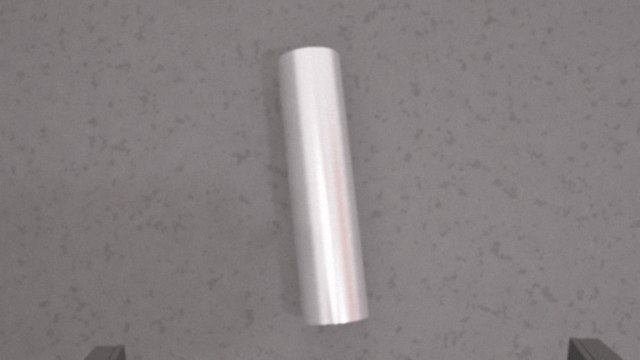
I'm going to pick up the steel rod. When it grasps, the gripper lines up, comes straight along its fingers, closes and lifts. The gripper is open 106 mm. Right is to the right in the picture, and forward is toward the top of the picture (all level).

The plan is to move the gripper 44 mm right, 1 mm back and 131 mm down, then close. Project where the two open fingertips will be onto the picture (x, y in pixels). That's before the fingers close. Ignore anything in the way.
(317, 311) and (544, 307)

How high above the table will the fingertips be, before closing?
21 mm

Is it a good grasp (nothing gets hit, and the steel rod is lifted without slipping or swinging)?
No

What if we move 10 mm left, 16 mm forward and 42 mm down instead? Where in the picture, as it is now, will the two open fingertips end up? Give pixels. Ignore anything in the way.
(141, 281) and (475, 276)
